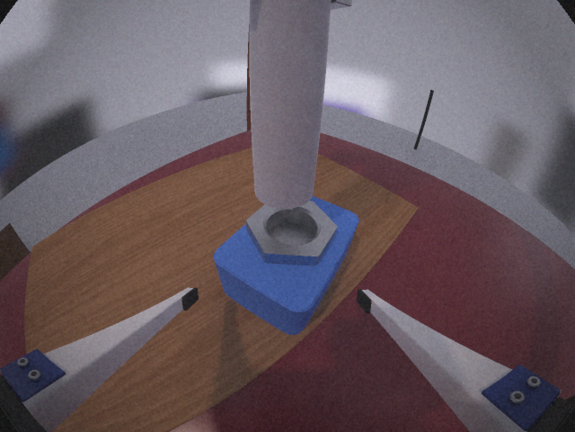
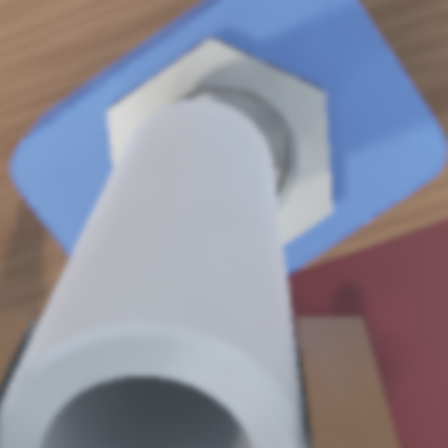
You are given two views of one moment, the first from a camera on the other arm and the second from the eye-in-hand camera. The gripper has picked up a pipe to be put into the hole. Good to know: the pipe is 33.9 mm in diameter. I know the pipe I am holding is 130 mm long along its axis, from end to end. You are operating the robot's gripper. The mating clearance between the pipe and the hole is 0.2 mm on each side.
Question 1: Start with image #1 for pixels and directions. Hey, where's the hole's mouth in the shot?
[292, 223]
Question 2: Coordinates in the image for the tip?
[284, 190]
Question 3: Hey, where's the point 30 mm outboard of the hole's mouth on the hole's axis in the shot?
[296, 184]
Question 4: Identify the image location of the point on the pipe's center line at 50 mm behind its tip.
[286, 103]
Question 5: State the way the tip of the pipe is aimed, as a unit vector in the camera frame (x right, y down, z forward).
[-0.03, 0.75, 0.66]
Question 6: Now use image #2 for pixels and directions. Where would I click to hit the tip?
[196, 174]
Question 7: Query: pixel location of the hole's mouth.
[221, 162]
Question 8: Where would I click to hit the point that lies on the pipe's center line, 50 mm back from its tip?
[185, 242]
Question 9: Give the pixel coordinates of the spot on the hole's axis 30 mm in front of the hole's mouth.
[224, 193]
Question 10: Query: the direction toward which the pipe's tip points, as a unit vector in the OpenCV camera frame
[0.00, -0.30, 0.95]
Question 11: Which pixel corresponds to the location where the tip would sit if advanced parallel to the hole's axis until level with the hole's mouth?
[196, 149]
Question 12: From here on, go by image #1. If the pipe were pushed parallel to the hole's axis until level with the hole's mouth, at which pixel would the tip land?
[281, 222]
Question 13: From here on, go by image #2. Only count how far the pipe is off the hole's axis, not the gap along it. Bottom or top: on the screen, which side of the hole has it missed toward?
top
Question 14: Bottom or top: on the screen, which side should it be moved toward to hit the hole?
bottom
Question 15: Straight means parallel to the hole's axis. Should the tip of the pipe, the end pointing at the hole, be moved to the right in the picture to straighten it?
No
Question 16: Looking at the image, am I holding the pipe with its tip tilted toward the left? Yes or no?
No
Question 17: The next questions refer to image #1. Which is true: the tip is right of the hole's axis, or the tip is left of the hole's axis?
Left
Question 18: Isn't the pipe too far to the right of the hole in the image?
No
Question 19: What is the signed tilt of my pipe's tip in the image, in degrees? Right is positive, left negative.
2°
